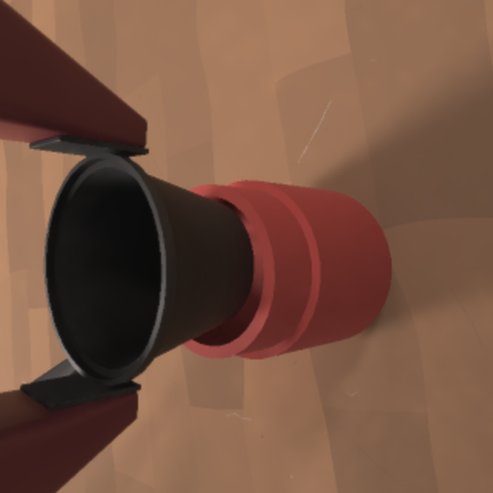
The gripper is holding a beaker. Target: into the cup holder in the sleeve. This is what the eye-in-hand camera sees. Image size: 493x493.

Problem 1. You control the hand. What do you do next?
It's lined up and straight, so slide it straight in.
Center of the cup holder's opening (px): x=205, y=270
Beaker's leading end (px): x=206, y=262
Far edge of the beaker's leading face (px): x=168, y=264
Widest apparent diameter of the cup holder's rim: 151 px
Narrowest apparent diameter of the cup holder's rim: 104 px
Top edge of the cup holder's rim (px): x=201, y=196
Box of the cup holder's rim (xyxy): [159, 196, 263, 346]
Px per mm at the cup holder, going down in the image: 4.4
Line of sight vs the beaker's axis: 46°
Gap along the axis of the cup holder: 0.9 mm
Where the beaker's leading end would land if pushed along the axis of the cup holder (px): x=209, y=262
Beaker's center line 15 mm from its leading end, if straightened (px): x=153, y=263
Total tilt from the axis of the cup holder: 0°
